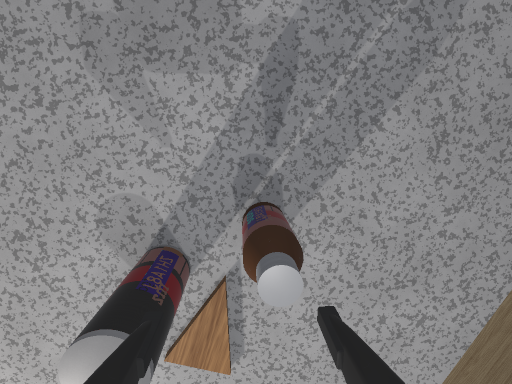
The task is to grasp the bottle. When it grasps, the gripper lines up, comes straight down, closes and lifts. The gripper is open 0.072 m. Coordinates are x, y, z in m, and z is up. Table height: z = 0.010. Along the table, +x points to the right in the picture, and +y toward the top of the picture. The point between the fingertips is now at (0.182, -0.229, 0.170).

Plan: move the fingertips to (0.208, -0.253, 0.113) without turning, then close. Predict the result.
It slips out as the fingers close.

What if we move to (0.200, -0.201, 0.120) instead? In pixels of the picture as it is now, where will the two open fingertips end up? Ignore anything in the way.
(212, 225) and (325, 224)

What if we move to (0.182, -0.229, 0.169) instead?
(165, 317) and (316, 312)

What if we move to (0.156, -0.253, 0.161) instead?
(120, 350) and (260, 344)

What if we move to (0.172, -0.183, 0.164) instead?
(138, 218) and (296, 216)

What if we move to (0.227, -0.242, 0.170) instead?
(260, 338) and (404, 333)

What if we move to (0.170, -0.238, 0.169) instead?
(142, 332) and (292, 327)

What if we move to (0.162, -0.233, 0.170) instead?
(121, 326) and (274, 321)
